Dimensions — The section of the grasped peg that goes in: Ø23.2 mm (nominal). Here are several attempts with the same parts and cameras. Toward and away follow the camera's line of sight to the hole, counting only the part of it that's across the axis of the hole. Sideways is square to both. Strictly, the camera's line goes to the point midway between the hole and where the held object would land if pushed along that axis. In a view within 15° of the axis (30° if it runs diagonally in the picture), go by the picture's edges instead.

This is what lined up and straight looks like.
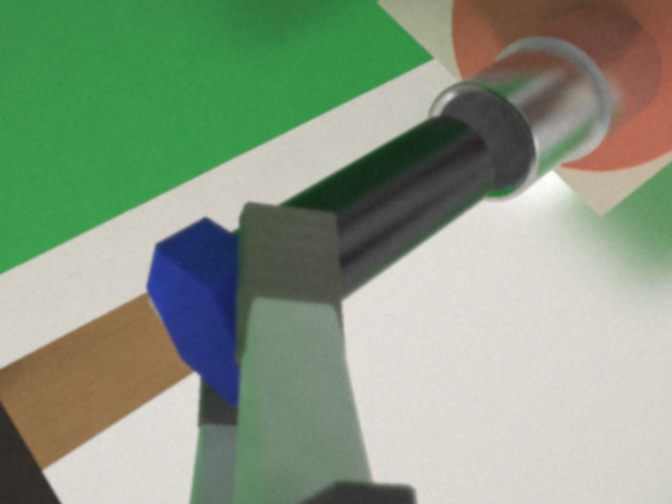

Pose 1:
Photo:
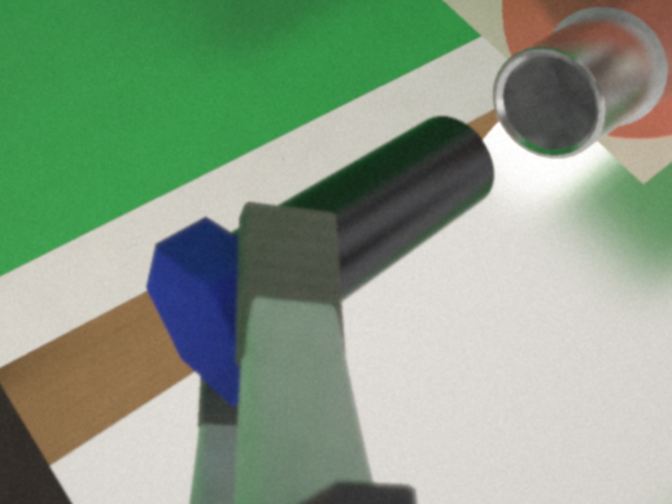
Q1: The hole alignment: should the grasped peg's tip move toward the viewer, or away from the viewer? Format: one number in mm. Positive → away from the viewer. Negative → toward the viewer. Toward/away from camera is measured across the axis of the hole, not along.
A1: -1

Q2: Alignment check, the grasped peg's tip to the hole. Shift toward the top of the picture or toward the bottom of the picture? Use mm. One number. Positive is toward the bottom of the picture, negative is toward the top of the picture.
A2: 1

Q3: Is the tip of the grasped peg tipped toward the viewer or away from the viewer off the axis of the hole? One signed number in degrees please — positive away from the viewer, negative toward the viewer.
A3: 0
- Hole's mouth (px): (544, 105)
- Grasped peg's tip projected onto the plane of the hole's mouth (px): (540, 104)
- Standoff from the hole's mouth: 39 mm

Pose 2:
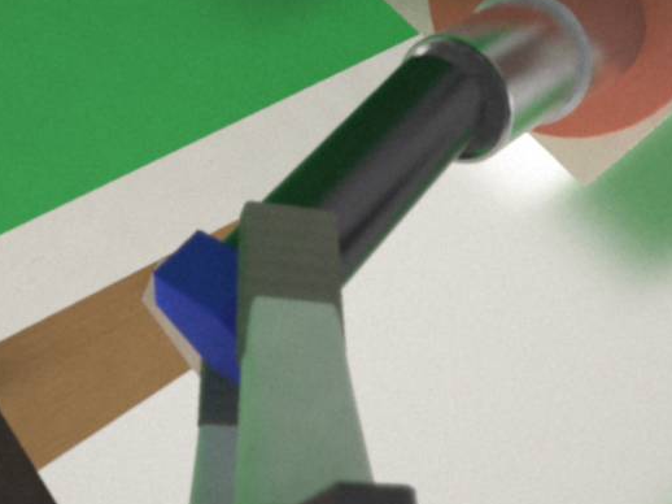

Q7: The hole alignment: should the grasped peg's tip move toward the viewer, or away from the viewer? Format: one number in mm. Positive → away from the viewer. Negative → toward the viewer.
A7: 1

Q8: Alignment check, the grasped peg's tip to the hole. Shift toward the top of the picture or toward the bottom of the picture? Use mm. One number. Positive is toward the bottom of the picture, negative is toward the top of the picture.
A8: 2

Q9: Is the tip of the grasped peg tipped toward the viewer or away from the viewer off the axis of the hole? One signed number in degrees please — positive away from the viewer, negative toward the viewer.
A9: -6
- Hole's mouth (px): (450, 102)
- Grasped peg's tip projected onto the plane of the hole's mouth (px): (447, 93)
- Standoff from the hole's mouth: 3 mm
